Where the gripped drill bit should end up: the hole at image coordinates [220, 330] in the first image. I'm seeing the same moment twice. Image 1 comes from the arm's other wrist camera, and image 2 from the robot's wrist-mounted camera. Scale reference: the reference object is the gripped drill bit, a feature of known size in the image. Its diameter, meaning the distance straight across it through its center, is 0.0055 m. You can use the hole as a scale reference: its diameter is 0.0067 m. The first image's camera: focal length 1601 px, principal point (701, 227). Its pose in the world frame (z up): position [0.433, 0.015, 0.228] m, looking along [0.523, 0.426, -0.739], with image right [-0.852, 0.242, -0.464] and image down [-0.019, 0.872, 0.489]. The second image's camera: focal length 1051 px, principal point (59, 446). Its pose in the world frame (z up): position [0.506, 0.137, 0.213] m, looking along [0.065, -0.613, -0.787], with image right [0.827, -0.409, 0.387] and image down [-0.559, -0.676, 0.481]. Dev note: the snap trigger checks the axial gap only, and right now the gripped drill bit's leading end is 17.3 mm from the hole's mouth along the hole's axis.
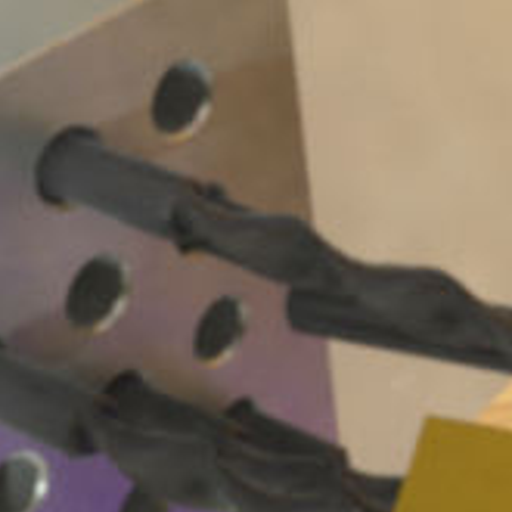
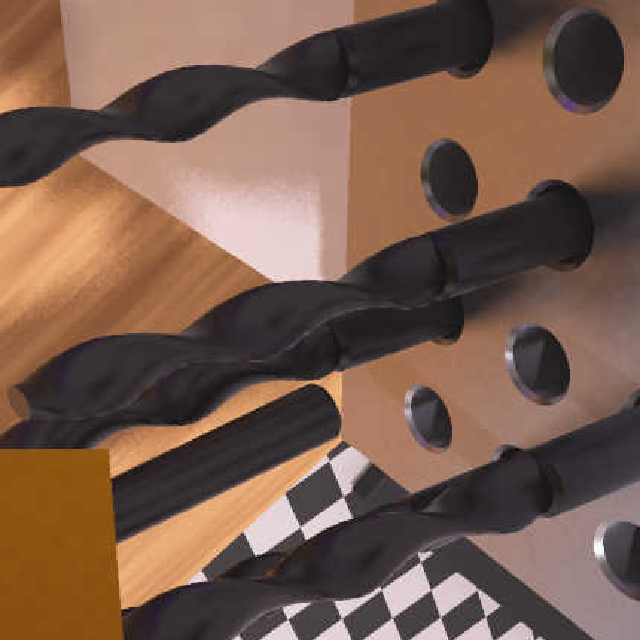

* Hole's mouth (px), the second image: (448, 180)
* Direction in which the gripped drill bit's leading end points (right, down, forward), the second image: [0.90, -0.42, 0.12]
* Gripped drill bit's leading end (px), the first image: (301, 301)
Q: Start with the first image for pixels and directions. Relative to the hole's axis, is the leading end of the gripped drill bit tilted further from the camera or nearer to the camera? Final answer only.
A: Further
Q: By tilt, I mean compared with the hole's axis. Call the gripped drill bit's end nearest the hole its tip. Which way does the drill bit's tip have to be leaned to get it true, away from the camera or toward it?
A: Toward
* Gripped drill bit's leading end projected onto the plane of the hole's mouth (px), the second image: (483, 352)
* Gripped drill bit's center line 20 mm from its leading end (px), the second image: (130, 503)
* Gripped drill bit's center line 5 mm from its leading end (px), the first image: (348, 310)
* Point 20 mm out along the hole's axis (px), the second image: (258, 238)
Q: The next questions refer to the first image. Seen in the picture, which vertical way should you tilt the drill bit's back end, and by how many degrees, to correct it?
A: Down, 9°
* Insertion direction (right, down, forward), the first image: [-0.89, -0.29, 0.36]
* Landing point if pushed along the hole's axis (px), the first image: (148, 241)
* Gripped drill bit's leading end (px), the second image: (328, 408)
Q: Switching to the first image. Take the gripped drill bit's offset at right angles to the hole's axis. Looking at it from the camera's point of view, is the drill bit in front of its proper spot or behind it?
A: front
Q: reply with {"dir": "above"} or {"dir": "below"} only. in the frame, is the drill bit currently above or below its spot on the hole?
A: {"dir": "above"}
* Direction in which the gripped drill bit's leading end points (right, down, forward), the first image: [-0.90, -0.13, 0.41]
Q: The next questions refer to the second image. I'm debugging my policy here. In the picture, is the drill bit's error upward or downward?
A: Downward
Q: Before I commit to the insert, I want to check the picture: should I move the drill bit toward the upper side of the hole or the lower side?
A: Move it toward the upper side in the picture.
